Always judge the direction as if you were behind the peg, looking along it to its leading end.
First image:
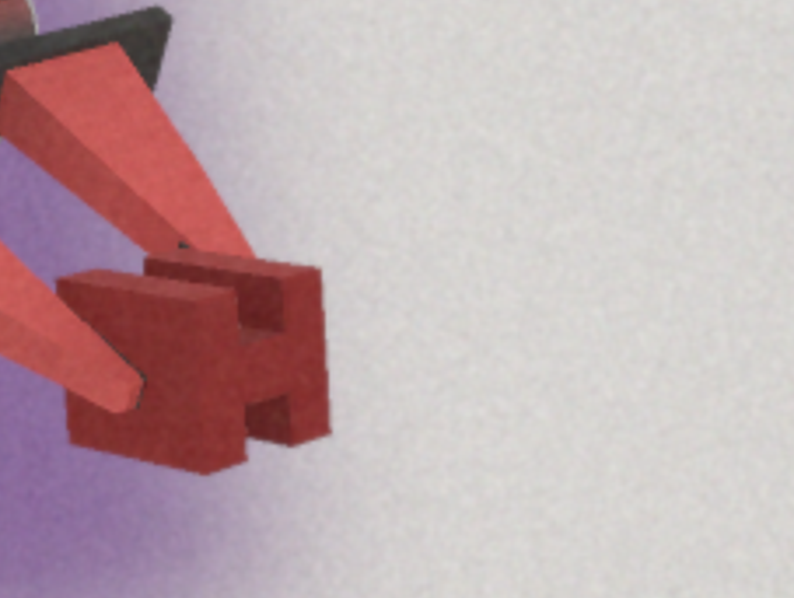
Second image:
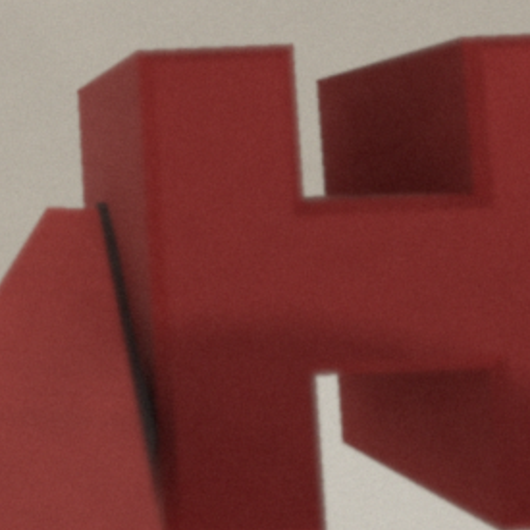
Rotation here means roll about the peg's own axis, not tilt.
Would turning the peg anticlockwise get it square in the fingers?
no
